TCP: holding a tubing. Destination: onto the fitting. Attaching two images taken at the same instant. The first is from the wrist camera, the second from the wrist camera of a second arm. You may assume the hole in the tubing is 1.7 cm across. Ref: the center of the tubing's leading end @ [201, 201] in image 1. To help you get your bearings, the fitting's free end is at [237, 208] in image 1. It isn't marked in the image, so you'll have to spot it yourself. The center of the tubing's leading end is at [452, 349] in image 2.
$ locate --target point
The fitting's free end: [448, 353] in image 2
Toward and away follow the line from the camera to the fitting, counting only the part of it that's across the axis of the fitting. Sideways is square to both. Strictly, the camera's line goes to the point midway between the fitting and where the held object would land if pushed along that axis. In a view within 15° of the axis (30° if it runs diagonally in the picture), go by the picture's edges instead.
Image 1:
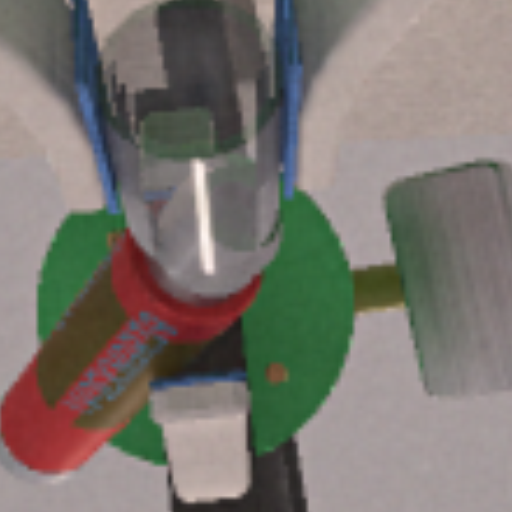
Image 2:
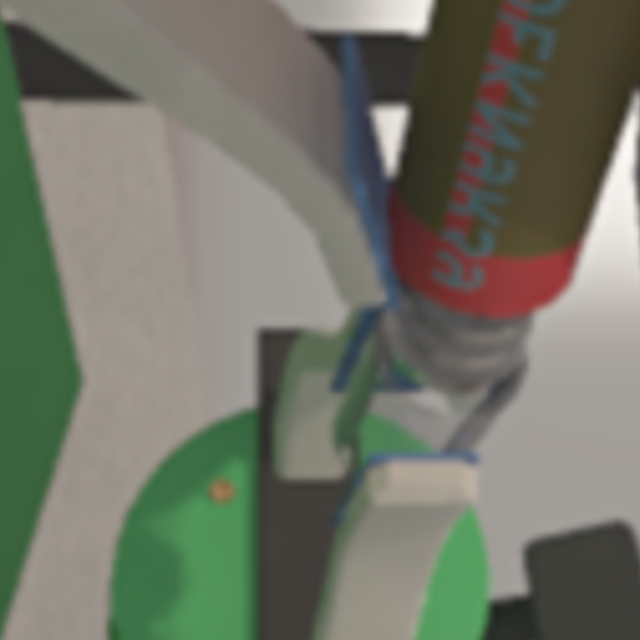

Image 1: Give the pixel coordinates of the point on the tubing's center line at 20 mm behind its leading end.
[195, 132]

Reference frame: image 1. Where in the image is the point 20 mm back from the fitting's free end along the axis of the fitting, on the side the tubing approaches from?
[295, 142]

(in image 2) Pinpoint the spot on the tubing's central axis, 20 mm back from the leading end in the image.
[420, 402]

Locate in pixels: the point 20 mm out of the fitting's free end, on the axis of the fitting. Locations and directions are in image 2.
[417, 462]

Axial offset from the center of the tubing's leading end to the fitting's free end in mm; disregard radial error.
8.0 mm

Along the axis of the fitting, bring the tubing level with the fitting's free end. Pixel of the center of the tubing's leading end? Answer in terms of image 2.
[465, 303]

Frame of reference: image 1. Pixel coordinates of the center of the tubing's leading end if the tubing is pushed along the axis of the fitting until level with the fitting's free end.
[181, 226]

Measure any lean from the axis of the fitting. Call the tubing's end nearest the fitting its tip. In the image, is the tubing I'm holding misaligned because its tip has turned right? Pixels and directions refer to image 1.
Yes

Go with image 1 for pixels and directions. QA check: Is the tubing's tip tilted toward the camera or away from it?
The tip is tilted 15° away from the camera.

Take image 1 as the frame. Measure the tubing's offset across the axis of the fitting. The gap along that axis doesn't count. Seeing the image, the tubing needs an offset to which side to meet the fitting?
The right

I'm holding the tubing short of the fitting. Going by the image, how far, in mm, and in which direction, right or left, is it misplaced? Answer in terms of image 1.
4.3 mm, left

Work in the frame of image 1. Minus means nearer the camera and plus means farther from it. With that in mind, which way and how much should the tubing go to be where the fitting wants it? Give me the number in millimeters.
+8.0 mm
